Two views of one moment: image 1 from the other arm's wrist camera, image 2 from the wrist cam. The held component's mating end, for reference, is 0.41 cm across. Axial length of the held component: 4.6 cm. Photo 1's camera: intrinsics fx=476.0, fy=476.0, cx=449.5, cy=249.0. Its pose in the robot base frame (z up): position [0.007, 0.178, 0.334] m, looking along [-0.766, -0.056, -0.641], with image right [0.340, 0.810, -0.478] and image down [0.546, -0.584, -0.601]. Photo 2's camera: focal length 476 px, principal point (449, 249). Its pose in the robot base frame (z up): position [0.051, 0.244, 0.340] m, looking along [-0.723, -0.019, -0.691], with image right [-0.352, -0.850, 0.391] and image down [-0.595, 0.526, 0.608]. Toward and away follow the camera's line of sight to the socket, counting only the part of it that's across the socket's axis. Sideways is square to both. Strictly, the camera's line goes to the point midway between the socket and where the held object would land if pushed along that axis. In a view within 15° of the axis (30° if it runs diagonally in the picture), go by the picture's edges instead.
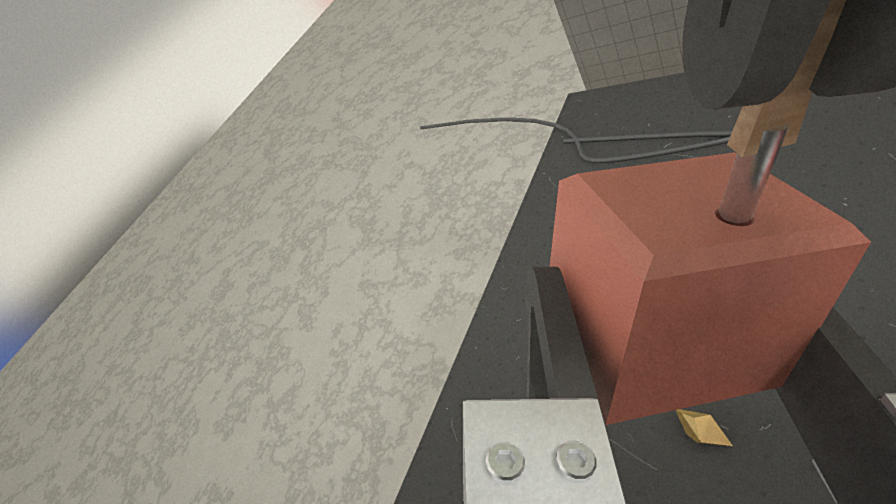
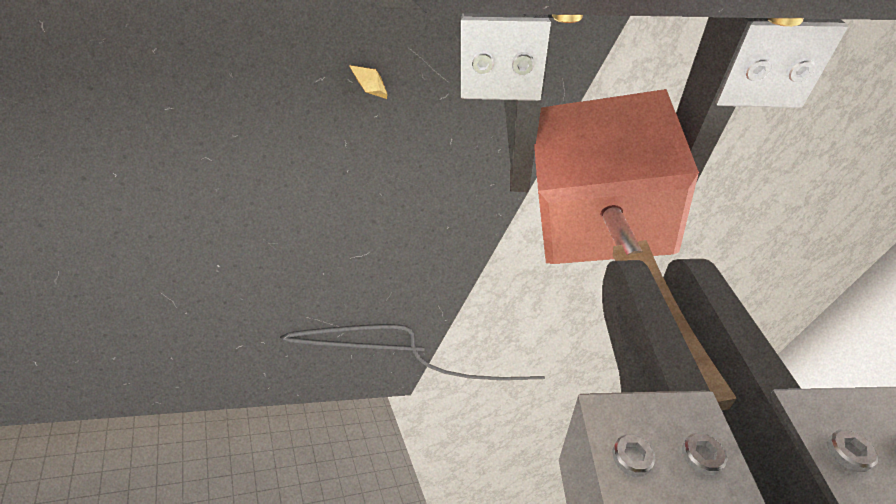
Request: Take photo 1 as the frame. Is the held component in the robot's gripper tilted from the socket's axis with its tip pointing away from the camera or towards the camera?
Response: Away
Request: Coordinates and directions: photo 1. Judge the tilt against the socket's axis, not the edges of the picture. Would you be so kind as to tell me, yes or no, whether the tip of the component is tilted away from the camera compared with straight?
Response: Yes
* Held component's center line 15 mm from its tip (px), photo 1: (772, 113)
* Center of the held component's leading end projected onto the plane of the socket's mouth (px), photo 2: (611, 212)
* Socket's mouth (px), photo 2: (611, 212)
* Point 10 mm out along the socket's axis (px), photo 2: (618, 249)
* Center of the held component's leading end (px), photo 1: (735, 213)
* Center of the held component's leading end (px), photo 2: (611, 214)
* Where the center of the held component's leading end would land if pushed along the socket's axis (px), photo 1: (734, 216)
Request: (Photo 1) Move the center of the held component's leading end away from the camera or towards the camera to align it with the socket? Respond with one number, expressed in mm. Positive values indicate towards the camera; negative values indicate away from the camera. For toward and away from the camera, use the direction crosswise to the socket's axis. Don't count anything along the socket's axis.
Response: 0.0
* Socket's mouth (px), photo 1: (734, 216)
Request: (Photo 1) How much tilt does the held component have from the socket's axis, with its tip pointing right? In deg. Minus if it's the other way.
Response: +0.2
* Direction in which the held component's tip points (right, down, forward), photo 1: [0.16, 0.68, 0.71]
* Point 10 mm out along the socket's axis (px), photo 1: (760, 146)
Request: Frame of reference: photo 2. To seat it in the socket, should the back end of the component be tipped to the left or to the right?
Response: left
